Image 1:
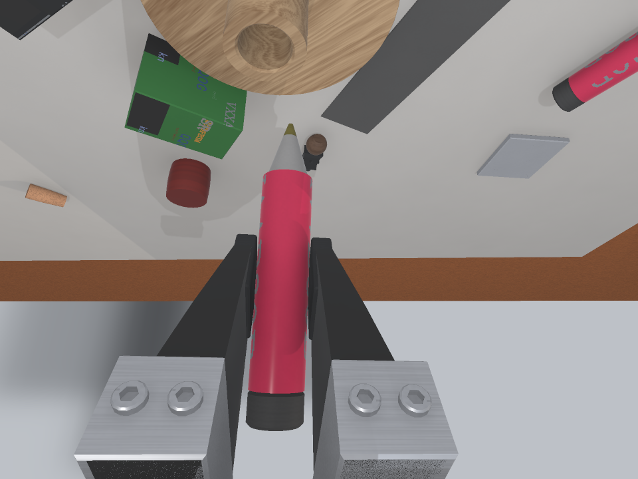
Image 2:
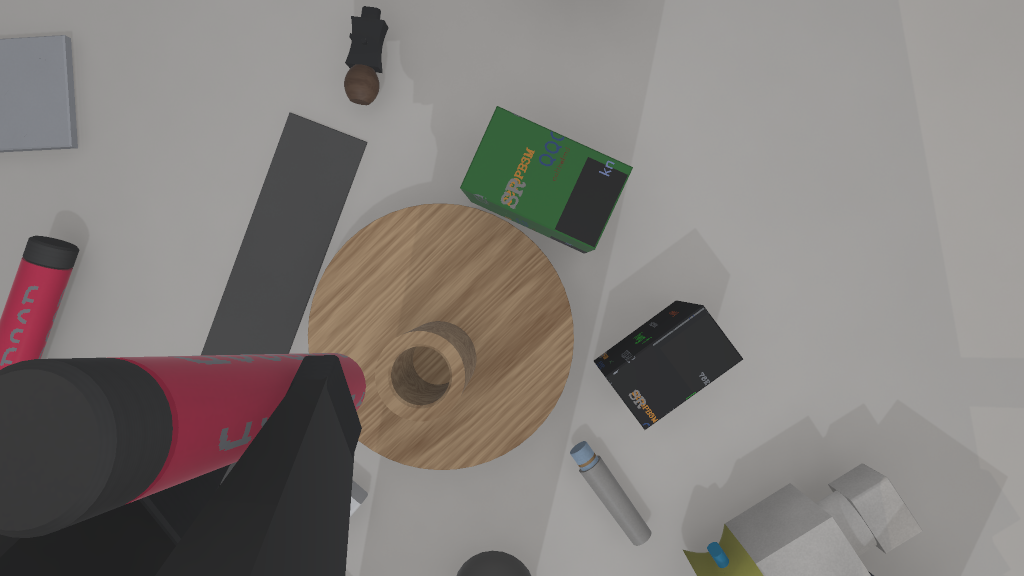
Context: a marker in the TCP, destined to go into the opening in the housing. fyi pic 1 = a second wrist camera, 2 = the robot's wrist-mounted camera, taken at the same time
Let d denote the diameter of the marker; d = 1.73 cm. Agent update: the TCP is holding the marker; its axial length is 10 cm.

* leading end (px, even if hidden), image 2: (359, 382)
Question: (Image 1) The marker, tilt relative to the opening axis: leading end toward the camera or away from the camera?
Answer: toward
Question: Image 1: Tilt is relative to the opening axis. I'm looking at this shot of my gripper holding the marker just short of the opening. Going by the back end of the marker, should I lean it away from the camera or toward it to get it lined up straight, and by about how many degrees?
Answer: Toward the camera, 8.2°
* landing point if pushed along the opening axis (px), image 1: (293, 62)
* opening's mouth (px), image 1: (265, 50)
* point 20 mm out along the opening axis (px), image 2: (406, 389)
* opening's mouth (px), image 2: (419, 376)
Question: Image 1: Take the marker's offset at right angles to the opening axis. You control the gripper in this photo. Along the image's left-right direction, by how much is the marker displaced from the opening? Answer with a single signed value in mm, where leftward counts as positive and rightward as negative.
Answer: -11.2 mm
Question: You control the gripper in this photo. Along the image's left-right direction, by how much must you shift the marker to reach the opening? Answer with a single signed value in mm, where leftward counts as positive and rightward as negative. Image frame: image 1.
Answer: +11.2 mm
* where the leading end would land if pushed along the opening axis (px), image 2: (387, 364)
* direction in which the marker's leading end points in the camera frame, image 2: [0.03, 0.12, 0.99]
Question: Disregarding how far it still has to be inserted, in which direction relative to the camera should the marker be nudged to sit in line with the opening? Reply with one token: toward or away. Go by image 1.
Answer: toward
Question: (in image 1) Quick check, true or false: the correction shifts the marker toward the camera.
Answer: True
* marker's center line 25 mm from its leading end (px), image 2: (326, 388)
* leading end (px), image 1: (290, 124)
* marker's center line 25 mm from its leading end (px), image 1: (287, 189)
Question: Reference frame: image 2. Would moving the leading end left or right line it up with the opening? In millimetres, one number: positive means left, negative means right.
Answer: -11.2
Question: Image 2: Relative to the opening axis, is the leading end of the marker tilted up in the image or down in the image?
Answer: down
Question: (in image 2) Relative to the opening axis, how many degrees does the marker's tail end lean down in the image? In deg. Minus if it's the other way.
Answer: -8.2
